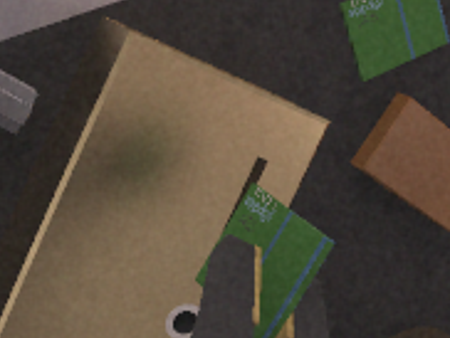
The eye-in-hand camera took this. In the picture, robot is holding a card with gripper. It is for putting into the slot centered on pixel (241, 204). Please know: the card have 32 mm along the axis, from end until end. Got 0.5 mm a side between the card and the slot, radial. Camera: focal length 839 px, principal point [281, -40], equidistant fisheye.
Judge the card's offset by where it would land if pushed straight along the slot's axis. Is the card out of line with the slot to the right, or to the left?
left

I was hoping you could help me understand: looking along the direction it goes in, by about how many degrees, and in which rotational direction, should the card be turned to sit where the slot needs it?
6° counterclockwise

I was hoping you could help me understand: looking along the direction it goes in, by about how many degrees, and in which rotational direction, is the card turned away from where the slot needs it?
6° clockwise

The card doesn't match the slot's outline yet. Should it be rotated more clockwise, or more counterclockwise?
It should be rotated more counterclockwise.

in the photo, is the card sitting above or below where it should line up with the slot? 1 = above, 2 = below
1

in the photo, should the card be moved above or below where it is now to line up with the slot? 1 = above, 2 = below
2

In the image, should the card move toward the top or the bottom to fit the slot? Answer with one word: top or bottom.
bottom

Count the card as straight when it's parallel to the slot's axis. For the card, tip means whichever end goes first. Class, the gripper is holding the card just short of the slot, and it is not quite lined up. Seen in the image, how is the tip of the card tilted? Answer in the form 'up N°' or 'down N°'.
up 2°

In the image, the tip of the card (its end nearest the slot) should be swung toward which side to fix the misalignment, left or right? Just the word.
right
